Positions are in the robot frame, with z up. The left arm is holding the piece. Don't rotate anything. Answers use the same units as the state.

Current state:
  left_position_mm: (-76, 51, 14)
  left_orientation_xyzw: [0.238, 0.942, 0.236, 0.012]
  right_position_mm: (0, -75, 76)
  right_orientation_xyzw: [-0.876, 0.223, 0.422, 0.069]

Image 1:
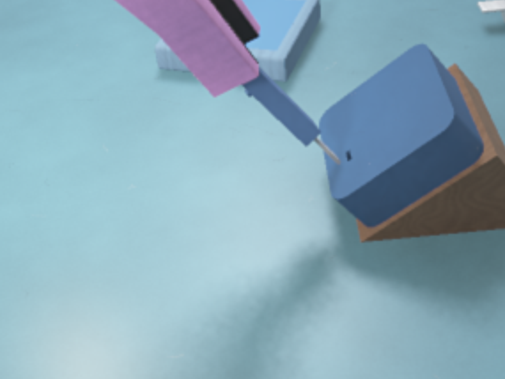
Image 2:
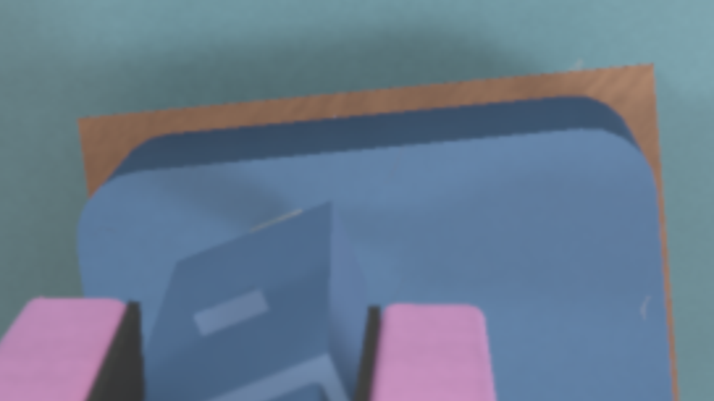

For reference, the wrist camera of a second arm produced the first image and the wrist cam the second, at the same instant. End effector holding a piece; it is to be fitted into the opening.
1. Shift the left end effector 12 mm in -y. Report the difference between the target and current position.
(0, -12, 0)
